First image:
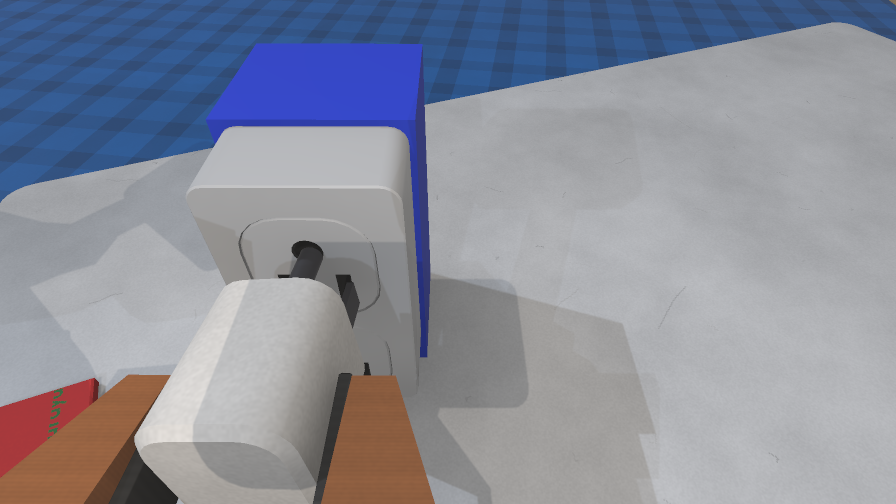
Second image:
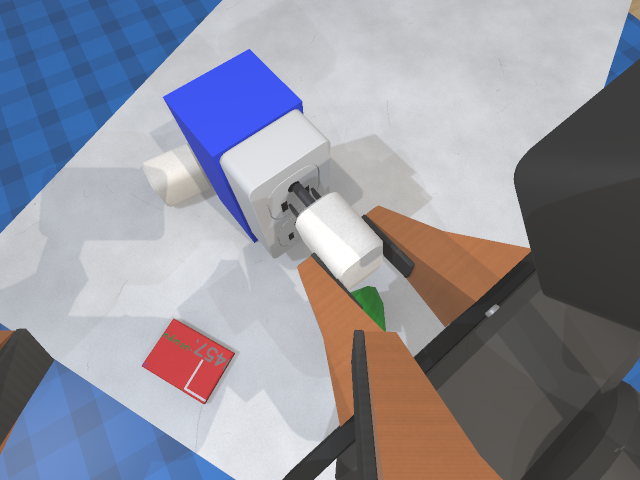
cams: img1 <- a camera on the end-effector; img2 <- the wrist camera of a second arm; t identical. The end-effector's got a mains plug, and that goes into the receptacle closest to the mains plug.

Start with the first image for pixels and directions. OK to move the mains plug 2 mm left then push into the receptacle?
Not yet. Tilt the mains plug's rear end 5° right and 4° away from the camera, pivoting on its tip. Twist it 7° clockwise, as seen from its rear end. Then make that move, and slide it straight in.
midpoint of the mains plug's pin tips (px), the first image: (319, 275)
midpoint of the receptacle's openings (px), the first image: (312, 271)
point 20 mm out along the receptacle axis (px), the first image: (292, 349)
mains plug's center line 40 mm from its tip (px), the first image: (252, 449)
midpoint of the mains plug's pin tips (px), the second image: (299, 193)
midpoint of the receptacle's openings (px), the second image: (294, 193)
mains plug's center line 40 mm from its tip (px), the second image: (353, 257)
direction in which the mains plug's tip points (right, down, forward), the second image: [-0.58, -0.71, 0.40]
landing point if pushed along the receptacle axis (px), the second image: (297, 191)
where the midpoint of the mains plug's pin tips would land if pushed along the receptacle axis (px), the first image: (320, 272)
